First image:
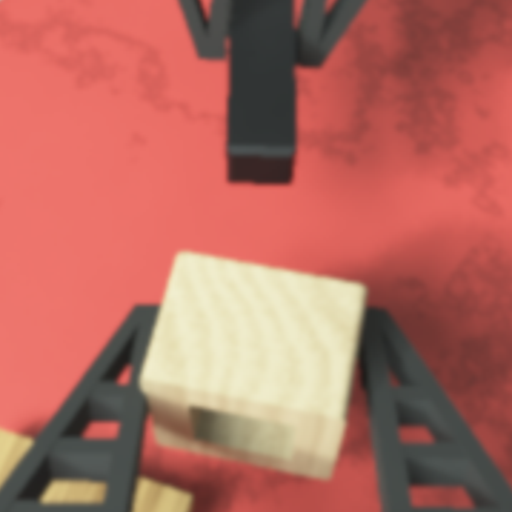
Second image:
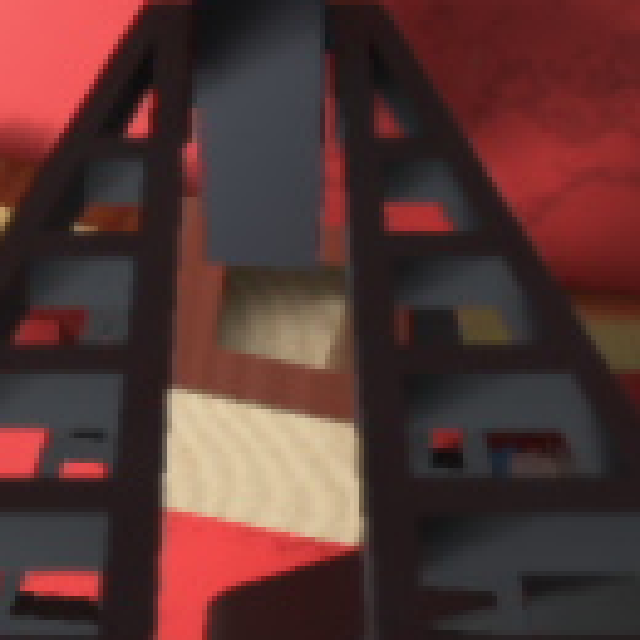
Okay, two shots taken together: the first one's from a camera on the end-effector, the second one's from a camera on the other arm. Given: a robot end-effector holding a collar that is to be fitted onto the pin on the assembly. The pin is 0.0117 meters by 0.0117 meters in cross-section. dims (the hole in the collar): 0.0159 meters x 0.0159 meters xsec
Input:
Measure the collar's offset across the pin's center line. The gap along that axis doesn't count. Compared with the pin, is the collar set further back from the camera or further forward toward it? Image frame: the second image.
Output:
Further back
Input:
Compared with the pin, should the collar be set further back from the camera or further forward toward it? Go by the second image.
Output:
Further forward
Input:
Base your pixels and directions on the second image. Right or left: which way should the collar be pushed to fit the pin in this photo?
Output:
It should be pushed to the left.
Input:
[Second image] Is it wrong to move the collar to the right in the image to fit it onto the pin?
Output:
Yes
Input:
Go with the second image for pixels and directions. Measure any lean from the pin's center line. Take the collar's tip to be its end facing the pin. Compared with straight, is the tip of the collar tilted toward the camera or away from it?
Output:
The tip is tilted 3° away from the camera.
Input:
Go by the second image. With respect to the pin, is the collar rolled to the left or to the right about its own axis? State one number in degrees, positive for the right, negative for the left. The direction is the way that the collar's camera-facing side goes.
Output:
-1
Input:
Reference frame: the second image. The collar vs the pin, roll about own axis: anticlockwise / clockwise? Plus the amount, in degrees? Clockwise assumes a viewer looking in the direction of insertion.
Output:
Anticlockwise, 1°
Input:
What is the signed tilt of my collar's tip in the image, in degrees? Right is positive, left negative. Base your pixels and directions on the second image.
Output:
11°
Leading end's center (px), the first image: (269, 310)
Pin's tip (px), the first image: (260, 170)
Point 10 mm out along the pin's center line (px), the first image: (259, 223)
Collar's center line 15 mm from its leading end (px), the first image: (250, 396)
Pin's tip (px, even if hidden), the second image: (264, 228)
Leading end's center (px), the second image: (286, 306)
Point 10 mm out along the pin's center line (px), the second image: (264, 289)
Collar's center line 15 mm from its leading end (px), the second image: (262, 388)
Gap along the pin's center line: 22.0 mm
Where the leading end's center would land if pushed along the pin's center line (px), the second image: (287, 176)
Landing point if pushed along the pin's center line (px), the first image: (270, 192)
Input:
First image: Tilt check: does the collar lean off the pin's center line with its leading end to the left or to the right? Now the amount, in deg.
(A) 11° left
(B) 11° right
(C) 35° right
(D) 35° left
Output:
B
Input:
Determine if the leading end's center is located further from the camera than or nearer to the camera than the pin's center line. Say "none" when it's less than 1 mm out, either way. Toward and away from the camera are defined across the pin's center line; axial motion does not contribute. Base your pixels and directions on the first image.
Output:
Further
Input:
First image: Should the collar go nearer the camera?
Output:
Yes
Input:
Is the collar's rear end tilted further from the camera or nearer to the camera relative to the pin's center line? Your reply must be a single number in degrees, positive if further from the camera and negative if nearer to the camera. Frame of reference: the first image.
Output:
-4
